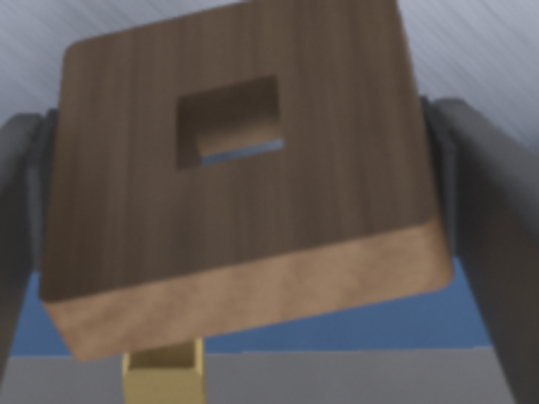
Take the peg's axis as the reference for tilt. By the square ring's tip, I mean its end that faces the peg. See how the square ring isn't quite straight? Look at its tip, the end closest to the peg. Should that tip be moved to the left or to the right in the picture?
Left
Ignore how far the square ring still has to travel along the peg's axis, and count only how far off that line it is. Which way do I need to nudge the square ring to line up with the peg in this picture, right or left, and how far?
Left, 11 mm
